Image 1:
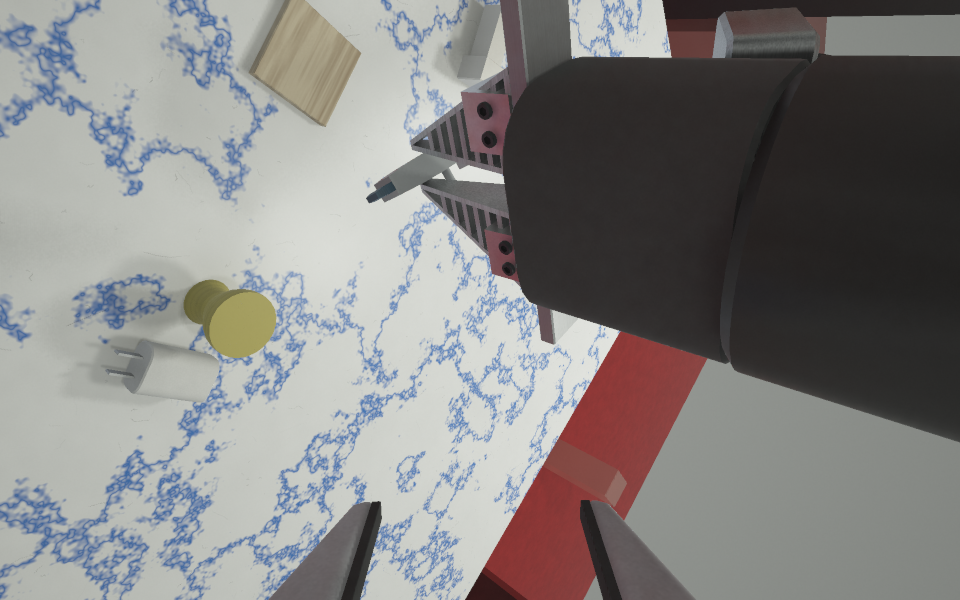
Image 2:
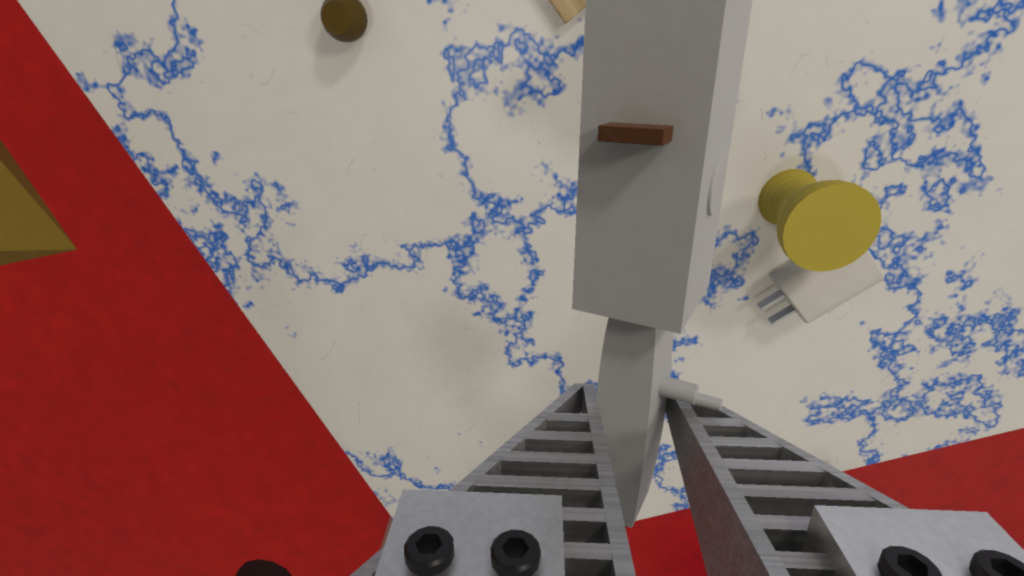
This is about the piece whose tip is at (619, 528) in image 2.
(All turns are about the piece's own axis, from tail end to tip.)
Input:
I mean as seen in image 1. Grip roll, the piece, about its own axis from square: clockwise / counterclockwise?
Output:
counterclockwise

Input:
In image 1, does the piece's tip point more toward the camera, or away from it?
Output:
toward

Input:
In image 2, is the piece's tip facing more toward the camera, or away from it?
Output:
away

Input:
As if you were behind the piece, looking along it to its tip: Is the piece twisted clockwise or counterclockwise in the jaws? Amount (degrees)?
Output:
clockwise, 26°

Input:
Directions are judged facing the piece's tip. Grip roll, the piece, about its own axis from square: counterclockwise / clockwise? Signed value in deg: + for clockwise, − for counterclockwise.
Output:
-26

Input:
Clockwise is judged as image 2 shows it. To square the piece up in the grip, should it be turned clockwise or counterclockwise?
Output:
counterclockwise
